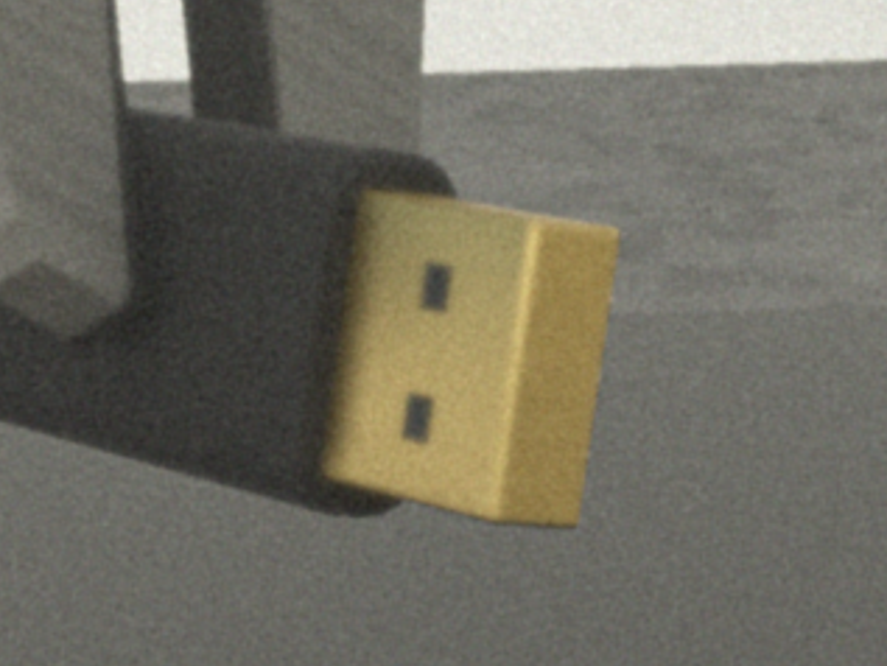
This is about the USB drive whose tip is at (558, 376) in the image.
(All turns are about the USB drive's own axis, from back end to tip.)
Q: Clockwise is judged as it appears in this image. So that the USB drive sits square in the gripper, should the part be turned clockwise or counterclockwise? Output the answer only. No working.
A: clockwise

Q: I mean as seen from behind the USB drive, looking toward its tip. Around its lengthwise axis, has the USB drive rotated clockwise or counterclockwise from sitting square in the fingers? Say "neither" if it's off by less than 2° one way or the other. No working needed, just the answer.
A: clockwise
